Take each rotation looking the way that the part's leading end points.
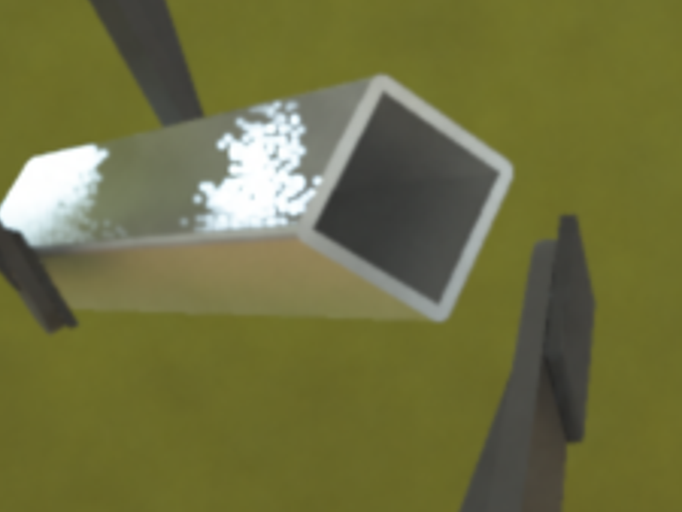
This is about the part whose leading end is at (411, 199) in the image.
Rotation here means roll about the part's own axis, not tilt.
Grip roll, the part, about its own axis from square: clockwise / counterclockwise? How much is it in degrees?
clockwise, 30 degrees
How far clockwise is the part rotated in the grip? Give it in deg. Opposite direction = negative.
30
